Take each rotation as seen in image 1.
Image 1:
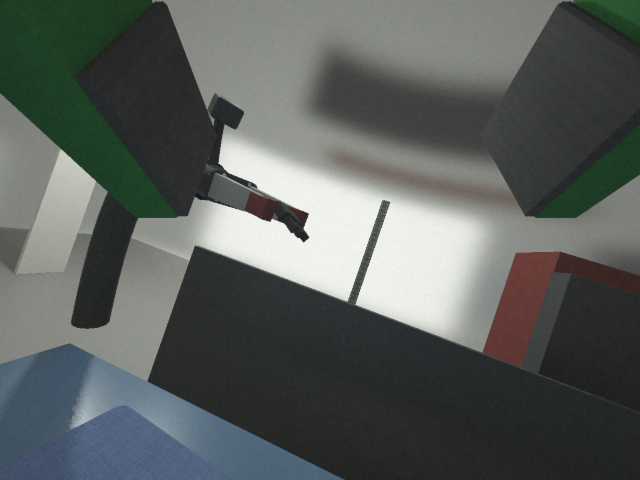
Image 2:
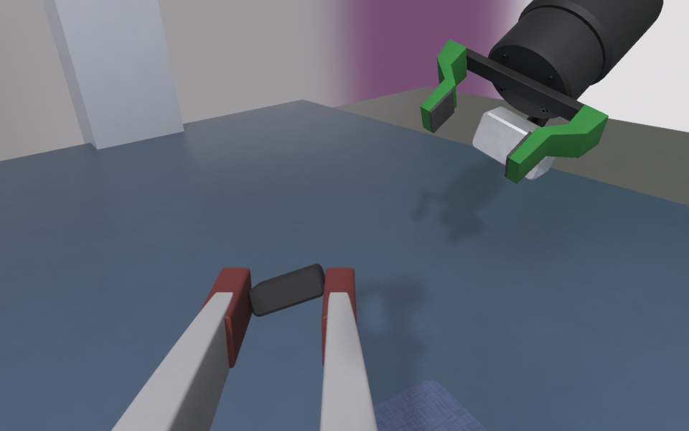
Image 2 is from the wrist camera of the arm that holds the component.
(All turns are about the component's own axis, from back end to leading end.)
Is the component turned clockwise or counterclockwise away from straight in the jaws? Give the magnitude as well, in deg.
18.4 degrees clockwise

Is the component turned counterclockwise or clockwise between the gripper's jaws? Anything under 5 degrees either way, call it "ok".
Clockwise
